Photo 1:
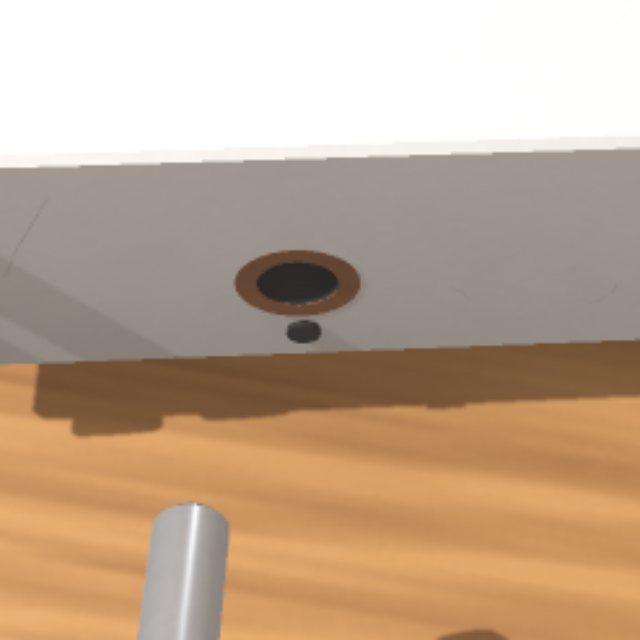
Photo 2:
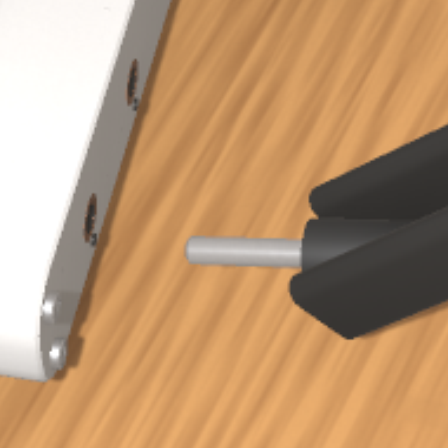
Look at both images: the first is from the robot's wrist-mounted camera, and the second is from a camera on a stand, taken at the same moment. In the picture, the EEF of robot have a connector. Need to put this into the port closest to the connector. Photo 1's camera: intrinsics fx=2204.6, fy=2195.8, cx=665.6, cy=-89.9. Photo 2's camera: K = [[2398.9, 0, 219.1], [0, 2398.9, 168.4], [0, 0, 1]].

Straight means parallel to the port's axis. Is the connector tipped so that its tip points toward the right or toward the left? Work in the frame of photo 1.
Its tip points toward the right.
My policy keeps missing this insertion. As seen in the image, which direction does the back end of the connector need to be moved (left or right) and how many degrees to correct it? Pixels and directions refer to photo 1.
Right, 1.8 degrees
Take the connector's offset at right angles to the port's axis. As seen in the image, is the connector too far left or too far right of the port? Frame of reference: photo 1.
Too far left
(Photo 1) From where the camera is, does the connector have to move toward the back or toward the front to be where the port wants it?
back
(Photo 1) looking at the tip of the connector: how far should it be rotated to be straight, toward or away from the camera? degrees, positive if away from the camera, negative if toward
-11.5°
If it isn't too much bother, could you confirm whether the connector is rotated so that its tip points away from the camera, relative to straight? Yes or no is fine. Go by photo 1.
Yes
